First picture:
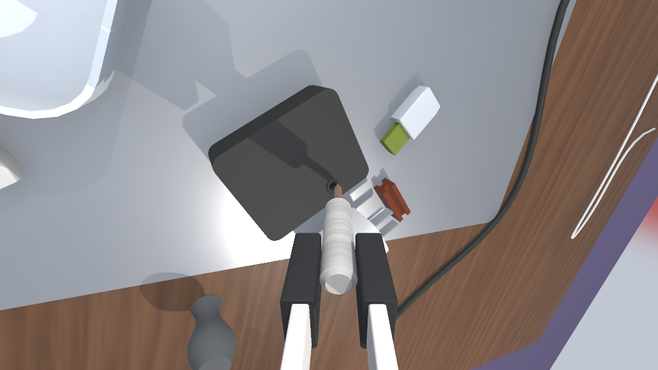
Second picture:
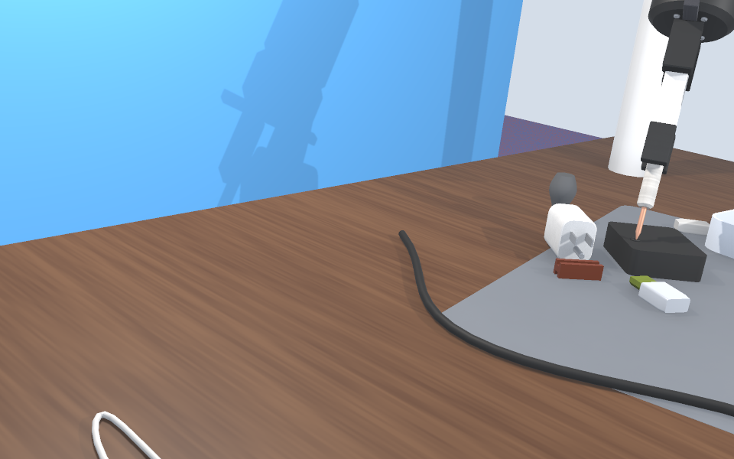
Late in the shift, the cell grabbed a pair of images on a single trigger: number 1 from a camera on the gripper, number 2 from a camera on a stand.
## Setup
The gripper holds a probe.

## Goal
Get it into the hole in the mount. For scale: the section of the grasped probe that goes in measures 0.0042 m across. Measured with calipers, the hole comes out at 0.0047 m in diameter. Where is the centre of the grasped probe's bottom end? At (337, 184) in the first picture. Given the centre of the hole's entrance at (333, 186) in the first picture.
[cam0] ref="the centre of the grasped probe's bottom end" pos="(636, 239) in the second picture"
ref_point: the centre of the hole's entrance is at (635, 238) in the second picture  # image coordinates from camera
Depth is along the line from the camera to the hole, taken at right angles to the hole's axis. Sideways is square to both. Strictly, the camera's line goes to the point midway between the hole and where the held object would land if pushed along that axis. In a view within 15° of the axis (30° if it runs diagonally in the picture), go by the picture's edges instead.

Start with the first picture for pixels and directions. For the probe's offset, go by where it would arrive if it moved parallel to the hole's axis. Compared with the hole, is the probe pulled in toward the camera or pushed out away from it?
Pushed out
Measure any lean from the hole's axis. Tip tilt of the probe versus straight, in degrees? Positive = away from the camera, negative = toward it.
+20°
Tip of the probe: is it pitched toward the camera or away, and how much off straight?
Away, 20°
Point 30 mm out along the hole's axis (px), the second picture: (643, 203)
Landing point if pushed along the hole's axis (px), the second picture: (636, 239)
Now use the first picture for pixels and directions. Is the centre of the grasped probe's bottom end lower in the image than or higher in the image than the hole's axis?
Higher
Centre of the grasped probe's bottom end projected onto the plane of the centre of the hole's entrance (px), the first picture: (337, 184)
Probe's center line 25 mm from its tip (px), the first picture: (338, 204)
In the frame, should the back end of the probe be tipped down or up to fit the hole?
up
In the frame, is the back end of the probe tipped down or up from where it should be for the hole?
down
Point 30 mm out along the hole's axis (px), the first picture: (360, 208)
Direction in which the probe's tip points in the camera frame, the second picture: [-0.29, 0.95, -0.13]
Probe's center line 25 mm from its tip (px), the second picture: (643, 210)
